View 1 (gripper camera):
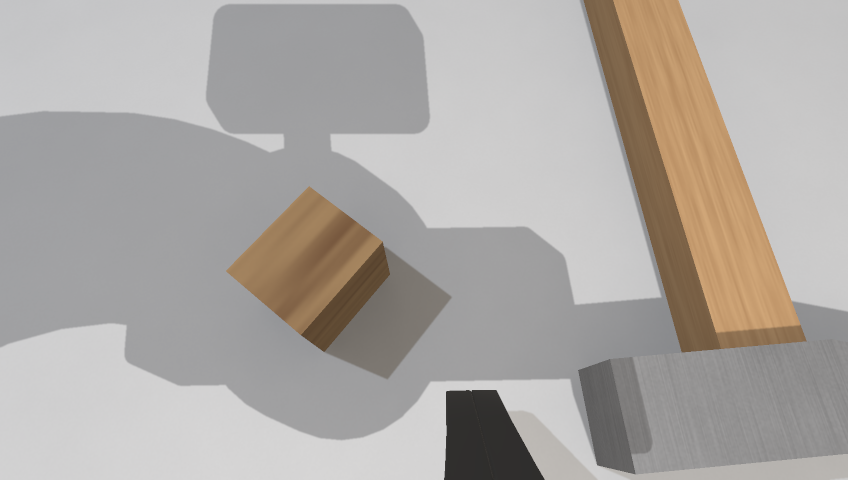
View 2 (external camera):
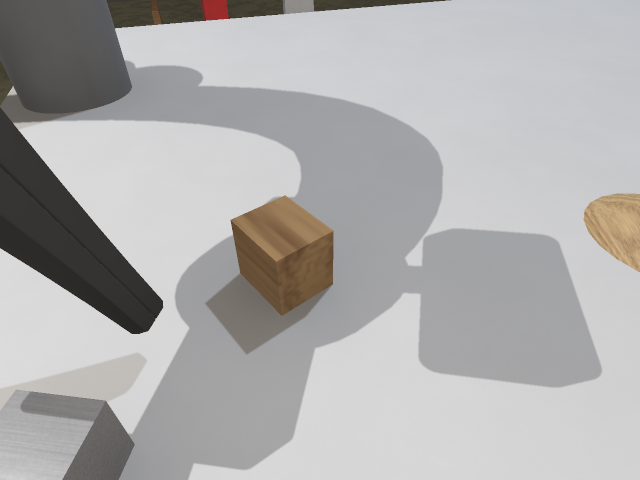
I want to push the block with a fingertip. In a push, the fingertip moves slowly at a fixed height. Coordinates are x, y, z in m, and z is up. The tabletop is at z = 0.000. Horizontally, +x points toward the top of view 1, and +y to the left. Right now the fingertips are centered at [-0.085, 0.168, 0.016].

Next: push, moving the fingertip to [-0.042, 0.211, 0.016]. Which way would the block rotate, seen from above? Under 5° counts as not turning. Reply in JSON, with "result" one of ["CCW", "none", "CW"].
{"result": "CCW"}

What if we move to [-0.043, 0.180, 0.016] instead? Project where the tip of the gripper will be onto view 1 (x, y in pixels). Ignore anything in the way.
[426, 249]

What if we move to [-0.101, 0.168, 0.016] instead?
[473, 468]

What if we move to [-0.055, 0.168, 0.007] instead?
[464, 297]

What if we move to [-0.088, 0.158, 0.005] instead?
[504, 410]

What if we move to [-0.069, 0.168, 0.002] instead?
[464, 344]

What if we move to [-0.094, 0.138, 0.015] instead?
[589, 437]

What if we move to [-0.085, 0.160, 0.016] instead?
[501, 399]
